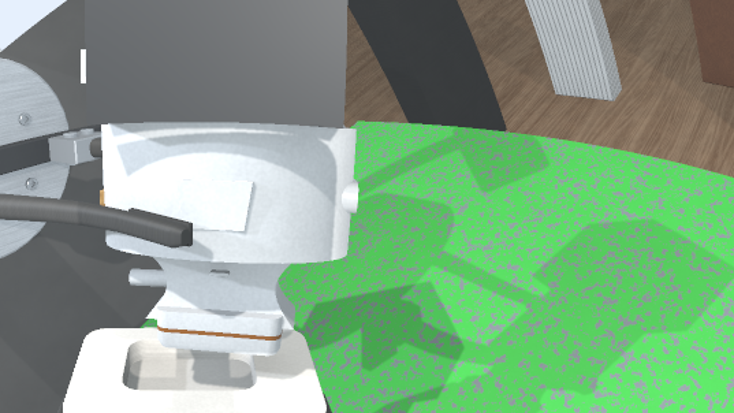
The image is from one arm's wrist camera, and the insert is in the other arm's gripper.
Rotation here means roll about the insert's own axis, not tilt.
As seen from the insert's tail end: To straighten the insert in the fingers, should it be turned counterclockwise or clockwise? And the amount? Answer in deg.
29.5° clockwise
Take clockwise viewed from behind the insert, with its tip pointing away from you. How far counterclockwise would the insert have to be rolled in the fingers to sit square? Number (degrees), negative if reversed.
-29.5
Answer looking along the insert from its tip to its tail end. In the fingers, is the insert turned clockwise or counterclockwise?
Clockwise
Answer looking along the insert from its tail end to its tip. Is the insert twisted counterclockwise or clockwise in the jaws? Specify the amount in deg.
29.5° counterclockwise
